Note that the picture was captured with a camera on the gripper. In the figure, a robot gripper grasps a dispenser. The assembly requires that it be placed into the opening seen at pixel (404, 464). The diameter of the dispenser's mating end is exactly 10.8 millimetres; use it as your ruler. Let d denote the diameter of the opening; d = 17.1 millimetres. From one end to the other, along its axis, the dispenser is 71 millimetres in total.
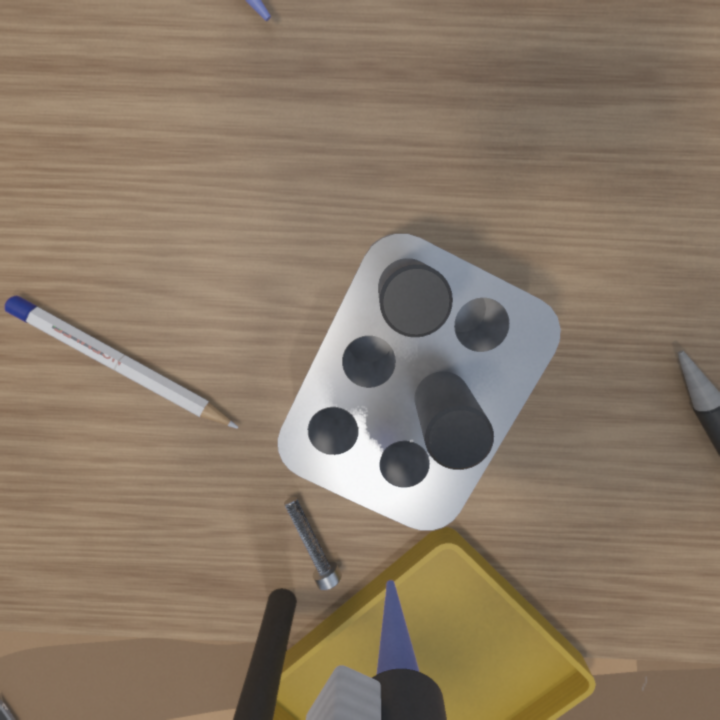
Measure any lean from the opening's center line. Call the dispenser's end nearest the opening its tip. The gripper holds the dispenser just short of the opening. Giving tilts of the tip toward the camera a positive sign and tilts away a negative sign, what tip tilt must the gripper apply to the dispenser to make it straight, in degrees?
-2°

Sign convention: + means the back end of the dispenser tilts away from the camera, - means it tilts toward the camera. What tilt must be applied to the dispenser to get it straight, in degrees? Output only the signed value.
-2

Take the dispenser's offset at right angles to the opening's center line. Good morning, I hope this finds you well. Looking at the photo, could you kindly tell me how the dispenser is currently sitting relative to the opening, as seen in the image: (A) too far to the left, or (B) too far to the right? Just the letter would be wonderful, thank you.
A

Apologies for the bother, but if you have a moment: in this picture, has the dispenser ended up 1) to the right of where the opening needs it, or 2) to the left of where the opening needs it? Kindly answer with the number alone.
2

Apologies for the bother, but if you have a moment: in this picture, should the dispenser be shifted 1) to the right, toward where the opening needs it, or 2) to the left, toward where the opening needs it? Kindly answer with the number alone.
1

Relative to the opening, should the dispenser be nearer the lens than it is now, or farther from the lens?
Nearer

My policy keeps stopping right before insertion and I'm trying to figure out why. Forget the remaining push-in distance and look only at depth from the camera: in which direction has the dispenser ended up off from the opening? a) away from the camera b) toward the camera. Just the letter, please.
a

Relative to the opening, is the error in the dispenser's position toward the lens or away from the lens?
Away from the lens
